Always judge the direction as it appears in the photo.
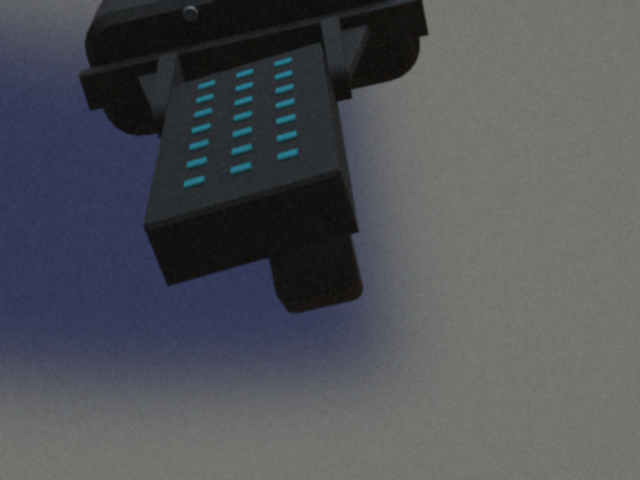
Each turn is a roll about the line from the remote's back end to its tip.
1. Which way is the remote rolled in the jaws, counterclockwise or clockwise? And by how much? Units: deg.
counterclockwise, 4°
